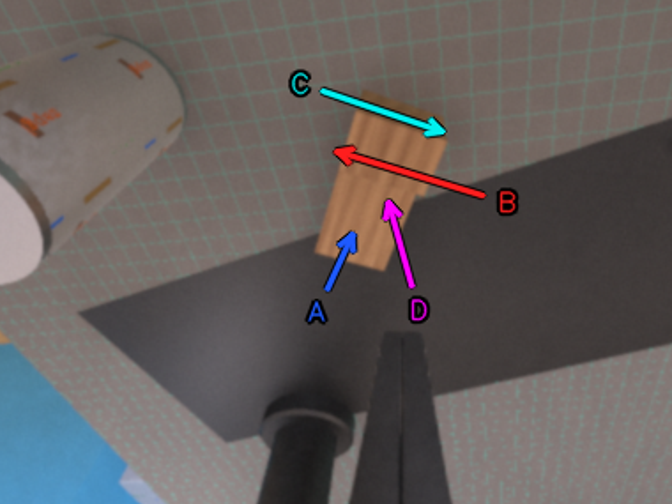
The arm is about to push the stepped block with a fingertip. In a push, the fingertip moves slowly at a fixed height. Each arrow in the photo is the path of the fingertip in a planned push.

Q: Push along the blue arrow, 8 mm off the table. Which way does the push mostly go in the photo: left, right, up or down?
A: up

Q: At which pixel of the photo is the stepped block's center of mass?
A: (380, 175)

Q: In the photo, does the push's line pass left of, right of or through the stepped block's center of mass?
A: Through it

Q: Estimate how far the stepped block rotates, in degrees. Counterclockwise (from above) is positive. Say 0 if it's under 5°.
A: 0
